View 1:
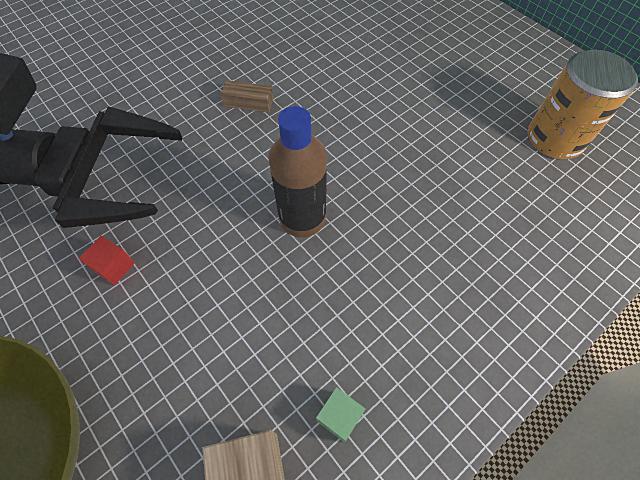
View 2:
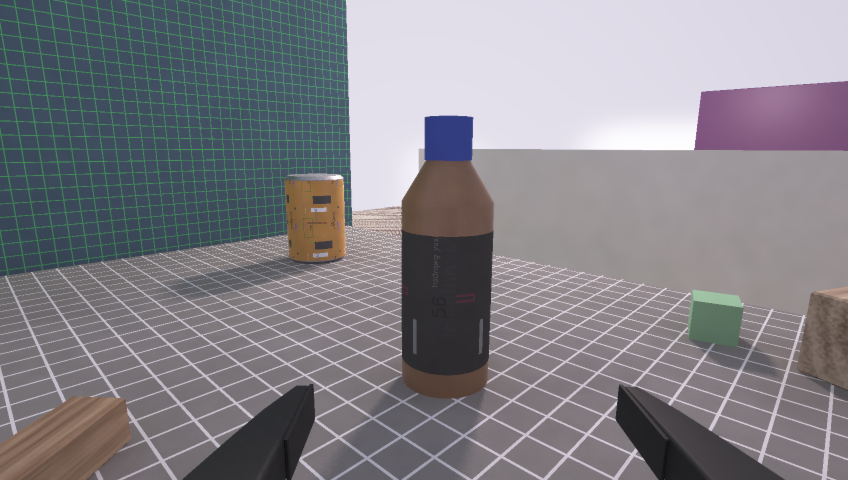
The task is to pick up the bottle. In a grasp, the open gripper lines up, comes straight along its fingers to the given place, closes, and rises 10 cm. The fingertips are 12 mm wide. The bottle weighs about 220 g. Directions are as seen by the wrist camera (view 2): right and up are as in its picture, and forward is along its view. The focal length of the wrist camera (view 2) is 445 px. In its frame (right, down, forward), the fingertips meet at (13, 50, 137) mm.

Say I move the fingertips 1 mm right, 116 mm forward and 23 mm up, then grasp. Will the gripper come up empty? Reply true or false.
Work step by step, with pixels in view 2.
Open fingertips: (367, 286) and (530, 287)
Their height above the table: 67 mm
Way in: clear.
The fingers overlap it by 5 mm from their tips.
They only catch its edge, so the first finger pushes it aside.
Answer: true
